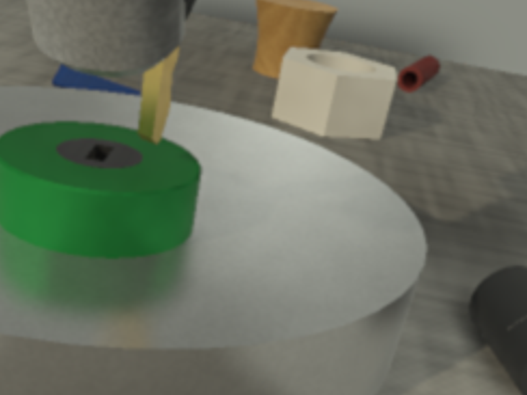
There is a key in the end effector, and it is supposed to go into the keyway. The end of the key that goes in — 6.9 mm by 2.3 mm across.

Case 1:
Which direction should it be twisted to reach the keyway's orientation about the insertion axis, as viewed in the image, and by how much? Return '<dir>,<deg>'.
counterclockwise,10
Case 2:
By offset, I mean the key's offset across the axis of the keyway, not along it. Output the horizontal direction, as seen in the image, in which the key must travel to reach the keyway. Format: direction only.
left
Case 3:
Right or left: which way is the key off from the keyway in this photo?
It's off to the right.
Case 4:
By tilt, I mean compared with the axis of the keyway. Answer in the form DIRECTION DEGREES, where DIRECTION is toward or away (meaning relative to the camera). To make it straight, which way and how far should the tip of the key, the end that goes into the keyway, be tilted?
toward 23
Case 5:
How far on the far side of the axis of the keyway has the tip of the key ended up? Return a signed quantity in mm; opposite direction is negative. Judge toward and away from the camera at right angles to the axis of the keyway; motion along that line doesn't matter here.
-2
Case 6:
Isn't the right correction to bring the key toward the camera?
No
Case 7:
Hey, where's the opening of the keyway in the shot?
(99, 152)
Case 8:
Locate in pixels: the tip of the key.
(151, 137)
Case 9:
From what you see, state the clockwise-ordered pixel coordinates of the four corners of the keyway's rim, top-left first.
(96, 144), (114, 147), (103, 162), (84, 158)
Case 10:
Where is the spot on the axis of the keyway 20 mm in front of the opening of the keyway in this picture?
(110, 10)
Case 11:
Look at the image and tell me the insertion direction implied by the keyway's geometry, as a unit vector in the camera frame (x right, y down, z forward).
[-0.15, 0.84, 0.52]
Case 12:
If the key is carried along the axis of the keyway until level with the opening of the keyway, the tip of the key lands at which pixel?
(149, 162)
